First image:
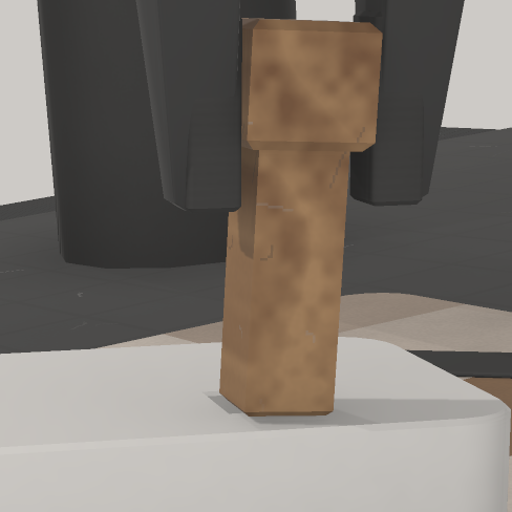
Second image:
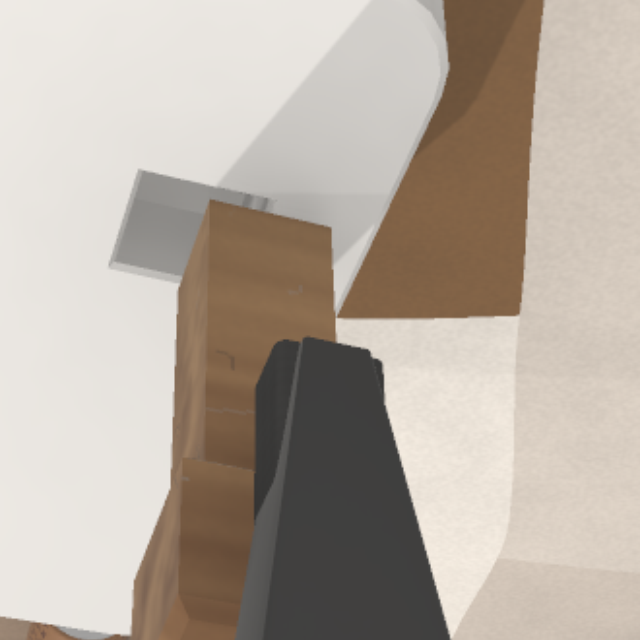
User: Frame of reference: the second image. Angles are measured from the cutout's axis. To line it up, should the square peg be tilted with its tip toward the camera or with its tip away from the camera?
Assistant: Tilt it 2.8° with its tip toward the camera.
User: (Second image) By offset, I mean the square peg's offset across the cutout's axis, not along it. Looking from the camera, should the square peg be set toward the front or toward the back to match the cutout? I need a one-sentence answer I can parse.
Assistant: It should be set toward the front.
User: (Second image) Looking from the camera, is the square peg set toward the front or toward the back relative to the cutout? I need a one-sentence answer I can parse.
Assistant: It is set toward the back.
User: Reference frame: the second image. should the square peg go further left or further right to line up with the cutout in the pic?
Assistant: further left
